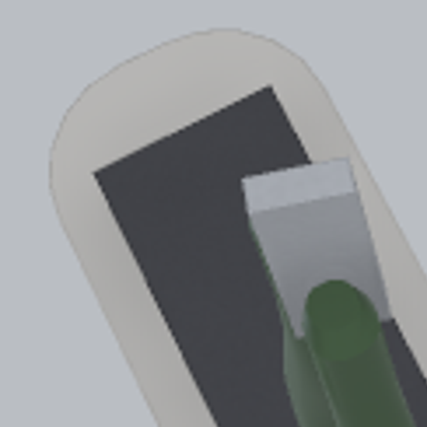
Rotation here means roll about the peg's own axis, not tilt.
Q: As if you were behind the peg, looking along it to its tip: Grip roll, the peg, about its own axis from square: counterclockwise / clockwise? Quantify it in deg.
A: 16° counterclockwise
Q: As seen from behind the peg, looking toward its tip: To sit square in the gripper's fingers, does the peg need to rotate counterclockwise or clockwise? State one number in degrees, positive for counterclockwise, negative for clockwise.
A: -16
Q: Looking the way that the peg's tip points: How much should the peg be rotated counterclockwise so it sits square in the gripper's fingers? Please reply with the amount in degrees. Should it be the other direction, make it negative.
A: -16
